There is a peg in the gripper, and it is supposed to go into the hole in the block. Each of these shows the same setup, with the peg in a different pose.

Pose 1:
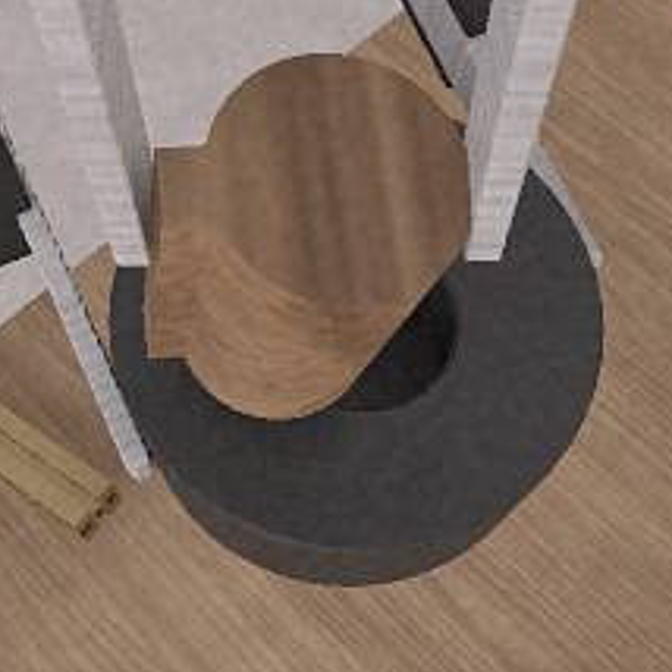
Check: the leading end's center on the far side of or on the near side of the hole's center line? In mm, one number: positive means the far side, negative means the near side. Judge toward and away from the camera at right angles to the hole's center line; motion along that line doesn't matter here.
-5.9

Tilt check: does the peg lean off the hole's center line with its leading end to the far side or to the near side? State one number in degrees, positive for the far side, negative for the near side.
2.8
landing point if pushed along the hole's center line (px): x=275, y=343
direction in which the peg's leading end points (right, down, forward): [-0.20, 0.24, 0.95]

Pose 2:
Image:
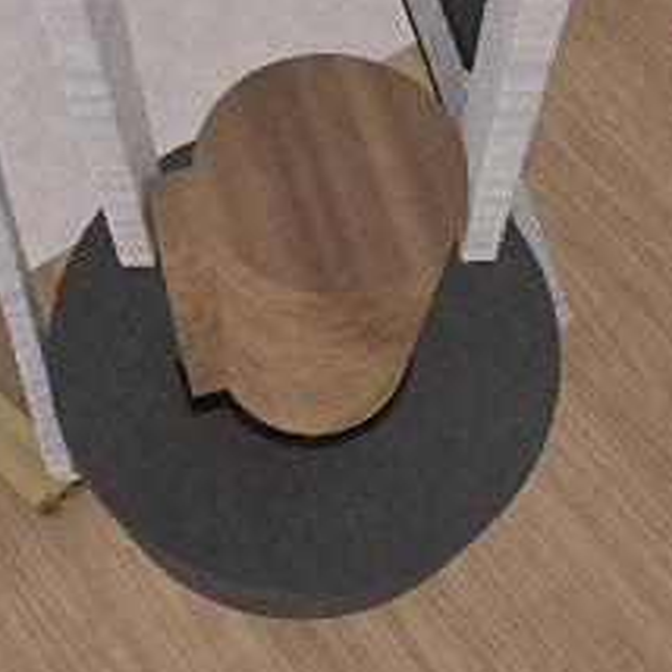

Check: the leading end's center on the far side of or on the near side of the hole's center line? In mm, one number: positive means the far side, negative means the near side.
0.2

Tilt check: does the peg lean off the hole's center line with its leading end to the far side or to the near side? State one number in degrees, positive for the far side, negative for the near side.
-1.4
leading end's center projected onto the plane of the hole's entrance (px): x=311, y=349
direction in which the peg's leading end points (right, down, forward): [-0.05, 0.31, 0.95]

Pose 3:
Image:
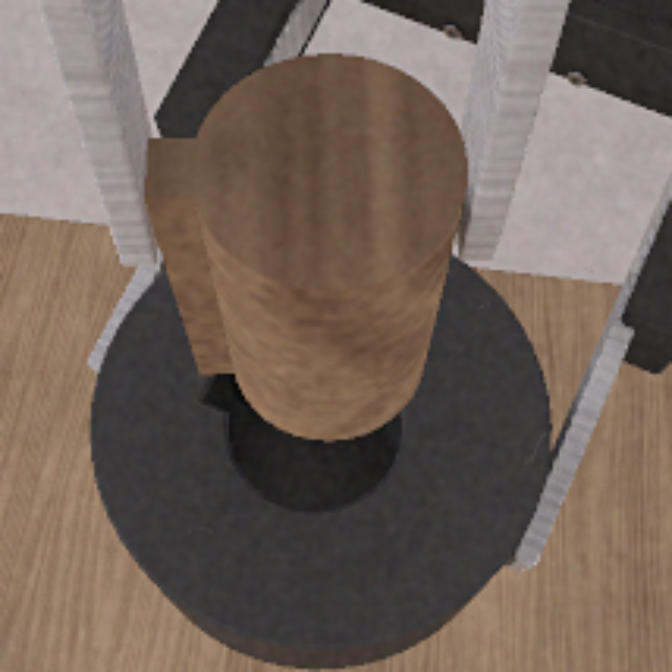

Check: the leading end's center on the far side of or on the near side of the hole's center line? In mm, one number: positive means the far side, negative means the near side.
4.7

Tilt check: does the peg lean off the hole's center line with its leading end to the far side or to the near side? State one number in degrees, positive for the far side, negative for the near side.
-0.4
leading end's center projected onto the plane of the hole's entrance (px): x=326, y=401
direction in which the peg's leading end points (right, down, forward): [0.01, 0.34, 0.94]
